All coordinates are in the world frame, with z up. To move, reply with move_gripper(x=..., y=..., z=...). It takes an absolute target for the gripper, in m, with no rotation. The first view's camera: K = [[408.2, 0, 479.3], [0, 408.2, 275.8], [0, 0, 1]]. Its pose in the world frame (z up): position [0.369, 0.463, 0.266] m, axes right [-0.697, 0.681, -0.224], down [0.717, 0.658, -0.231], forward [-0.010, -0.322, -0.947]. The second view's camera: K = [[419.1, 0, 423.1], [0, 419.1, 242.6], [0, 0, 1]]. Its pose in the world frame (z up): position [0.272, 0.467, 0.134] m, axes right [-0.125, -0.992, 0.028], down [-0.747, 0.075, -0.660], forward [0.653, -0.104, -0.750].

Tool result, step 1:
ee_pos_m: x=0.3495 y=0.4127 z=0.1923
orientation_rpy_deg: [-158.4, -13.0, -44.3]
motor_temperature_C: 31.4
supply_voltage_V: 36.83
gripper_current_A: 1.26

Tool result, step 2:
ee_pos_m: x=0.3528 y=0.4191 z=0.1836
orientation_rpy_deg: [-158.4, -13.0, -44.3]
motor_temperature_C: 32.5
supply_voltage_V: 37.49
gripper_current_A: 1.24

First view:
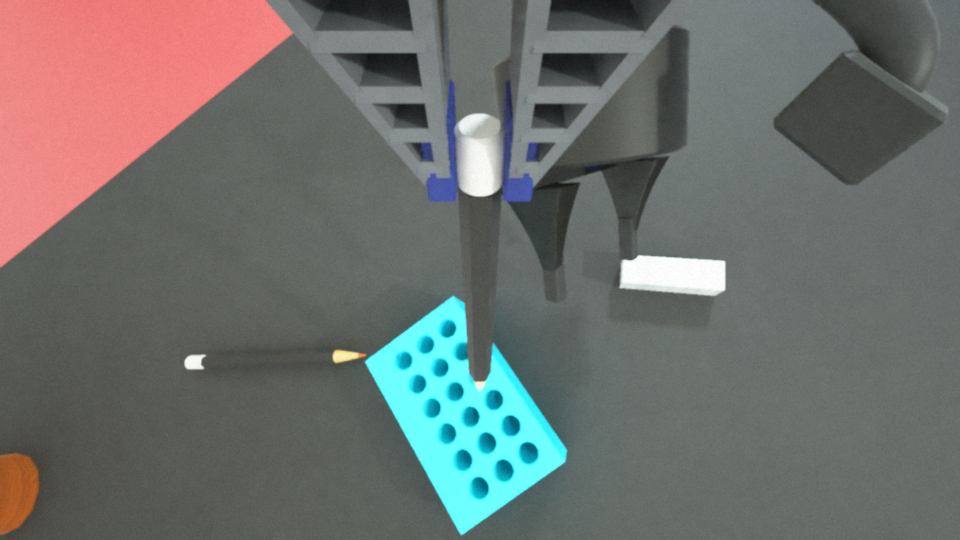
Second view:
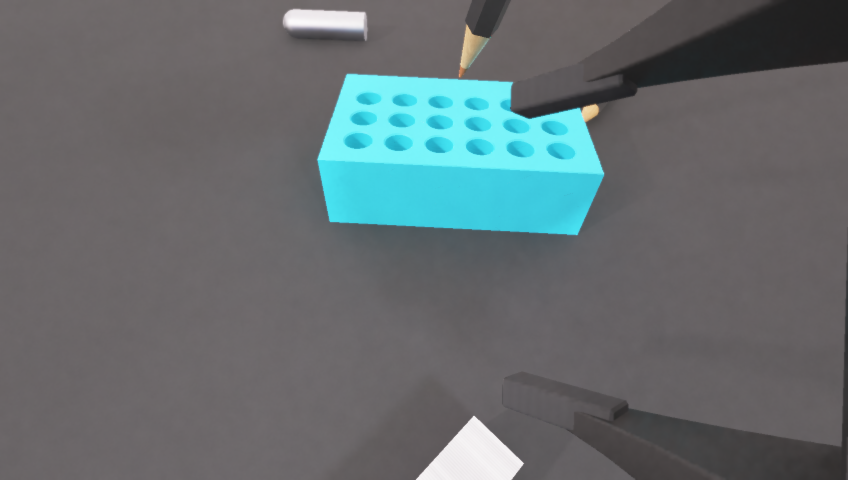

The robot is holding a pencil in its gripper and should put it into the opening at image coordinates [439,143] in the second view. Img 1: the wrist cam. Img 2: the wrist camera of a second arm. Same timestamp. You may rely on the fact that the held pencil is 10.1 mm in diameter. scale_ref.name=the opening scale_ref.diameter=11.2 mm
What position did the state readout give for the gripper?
x=0.3528 y=0.4191 z=0.1836
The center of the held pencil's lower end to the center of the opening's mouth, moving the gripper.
move_gripper(x=0.3565, y=0.4241, z=0.1538)
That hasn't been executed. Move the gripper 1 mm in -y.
move_gripper(x=0.3528, y=0.4181, z=0.1836)
